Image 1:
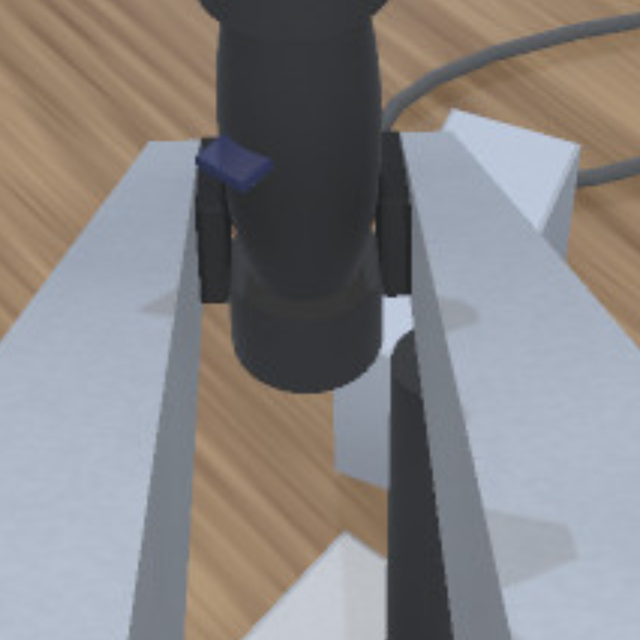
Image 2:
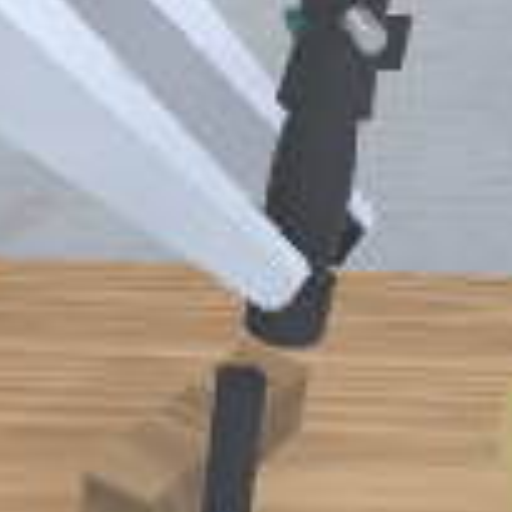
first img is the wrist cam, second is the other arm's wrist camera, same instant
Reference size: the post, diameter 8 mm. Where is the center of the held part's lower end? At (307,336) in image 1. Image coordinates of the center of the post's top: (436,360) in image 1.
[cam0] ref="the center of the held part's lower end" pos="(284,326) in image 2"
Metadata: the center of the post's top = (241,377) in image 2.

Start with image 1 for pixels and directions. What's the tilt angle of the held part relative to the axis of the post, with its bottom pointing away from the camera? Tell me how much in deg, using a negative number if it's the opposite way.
-3

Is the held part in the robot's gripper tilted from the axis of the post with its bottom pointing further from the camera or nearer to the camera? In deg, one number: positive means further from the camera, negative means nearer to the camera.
-3

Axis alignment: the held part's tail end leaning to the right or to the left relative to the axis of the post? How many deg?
0 deg

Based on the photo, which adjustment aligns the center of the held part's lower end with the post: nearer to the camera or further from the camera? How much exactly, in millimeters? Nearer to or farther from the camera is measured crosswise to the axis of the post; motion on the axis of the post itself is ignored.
1 mm further

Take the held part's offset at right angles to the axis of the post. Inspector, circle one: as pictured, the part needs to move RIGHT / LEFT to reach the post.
Right

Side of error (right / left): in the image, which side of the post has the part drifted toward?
Left
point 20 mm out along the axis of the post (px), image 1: (443,211)
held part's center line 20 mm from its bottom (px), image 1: (301,172)
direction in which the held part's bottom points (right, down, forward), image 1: [0.03, 0.70, 0.72]
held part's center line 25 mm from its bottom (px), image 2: (309,189)
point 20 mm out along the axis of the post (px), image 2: (255,266)
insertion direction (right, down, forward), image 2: [-0.07, 0.87, 0.49]
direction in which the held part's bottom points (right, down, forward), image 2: [-0.11, 0.85, 0.51]
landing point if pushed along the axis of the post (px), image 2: (281,348)
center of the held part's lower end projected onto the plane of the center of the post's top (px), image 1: (308,364)

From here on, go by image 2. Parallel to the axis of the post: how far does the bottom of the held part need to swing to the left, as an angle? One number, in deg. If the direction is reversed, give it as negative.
-2

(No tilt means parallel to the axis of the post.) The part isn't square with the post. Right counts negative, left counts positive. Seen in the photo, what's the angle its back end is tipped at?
-2°
